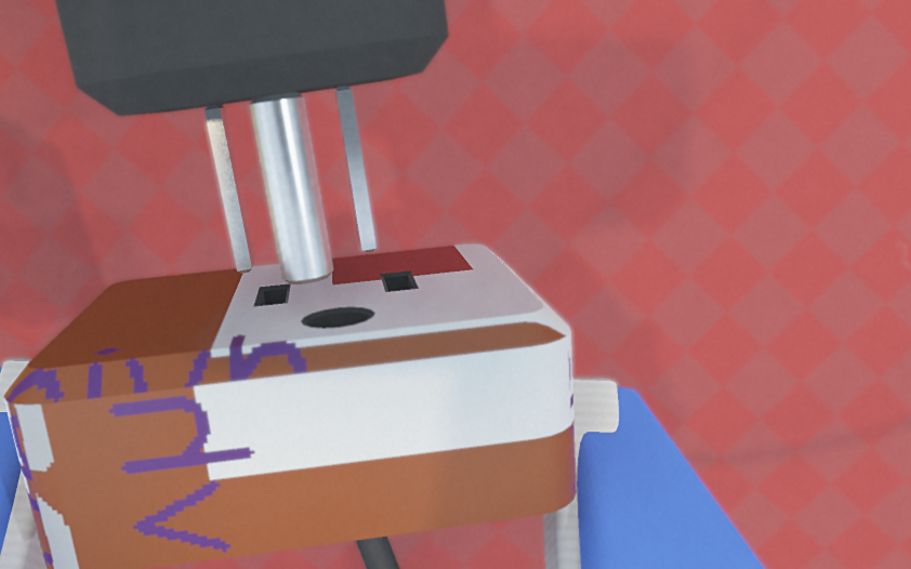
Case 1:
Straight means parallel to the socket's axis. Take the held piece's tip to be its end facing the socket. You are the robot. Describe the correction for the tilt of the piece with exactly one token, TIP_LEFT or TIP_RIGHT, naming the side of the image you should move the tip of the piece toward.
TIP_LEFT
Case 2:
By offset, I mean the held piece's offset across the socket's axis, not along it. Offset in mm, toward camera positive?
-4 mm
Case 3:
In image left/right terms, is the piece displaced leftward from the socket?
Yes
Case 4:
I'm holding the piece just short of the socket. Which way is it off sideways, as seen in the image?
Left.
